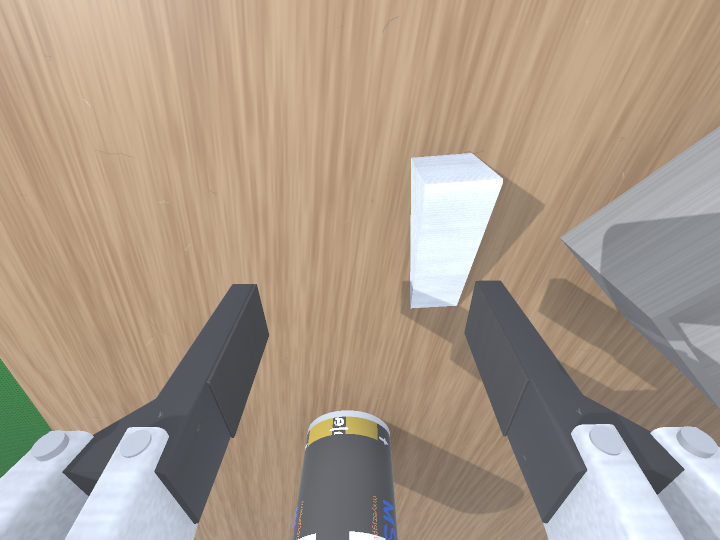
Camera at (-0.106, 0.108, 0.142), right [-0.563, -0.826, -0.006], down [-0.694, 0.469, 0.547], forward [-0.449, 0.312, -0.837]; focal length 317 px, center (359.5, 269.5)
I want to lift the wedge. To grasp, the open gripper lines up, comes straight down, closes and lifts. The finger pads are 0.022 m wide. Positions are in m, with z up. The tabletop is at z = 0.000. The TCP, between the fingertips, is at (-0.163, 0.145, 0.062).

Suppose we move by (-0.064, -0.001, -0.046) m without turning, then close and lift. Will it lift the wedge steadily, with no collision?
No

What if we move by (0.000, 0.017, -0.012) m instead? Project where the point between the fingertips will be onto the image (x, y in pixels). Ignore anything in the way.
(326, 308)

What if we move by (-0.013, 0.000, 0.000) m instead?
(387, 333)
